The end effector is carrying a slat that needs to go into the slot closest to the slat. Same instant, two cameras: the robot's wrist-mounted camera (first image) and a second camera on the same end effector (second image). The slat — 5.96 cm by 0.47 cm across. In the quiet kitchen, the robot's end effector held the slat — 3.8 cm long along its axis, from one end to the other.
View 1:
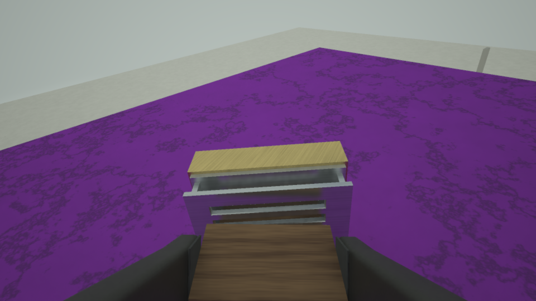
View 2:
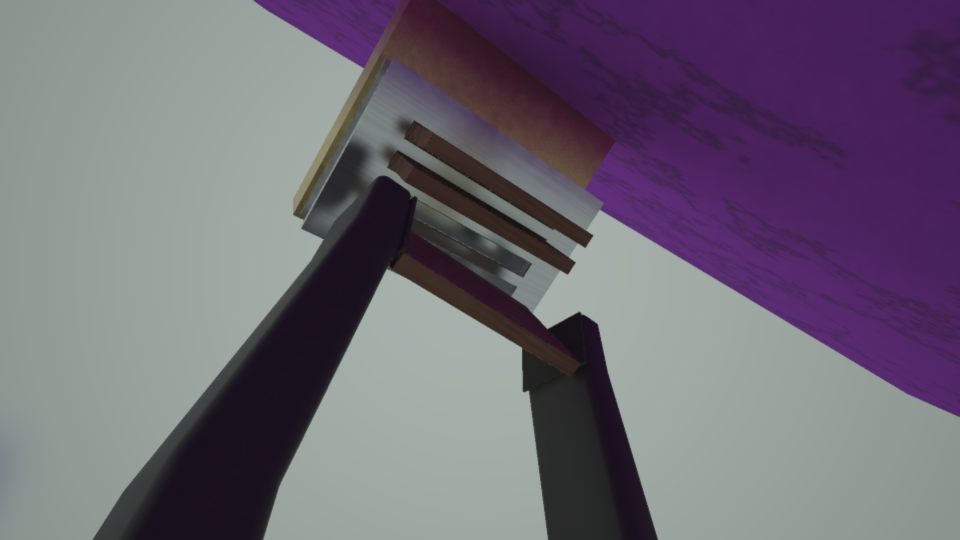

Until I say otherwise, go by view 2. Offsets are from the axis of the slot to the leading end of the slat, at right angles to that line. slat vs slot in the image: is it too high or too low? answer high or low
high

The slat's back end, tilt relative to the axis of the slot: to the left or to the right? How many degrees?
0.0°

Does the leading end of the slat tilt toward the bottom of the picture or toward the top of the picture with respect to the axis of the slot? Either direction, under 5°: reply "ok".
ok

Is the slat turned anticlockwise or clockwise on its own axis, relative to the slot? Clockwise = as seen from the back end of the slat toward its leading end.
clockwise

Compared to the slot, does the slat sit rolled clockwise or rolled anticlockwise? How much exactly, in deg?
clockwise, 5.7°
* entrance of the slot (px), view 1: (267, 207)
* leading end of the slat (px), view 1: (268, 227)
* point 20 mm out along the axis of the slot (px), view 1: (267, 238)
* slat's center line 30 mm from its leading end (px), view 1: (268, 285)
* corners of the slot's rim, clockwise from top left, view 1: (209, 207), (325, 200), (325, 207), (211, 214)
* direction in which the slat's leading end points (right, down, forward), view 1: [0.01, -0.54, 0.84]
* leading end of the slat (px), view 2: (453, 267)
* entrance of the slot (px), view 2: (442, 258)
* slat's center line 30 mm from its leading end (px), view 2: (486, 308)
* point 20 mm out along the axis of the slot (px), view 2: (460, 280)
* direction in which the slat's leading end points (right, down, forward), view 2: [-0.32, -0.35, 0.88]
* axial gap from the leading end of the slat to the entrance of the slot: 12.3 mm
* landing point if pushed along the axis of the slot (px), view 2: (443, 254)
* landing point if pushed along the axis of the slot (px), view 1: (268, 209)
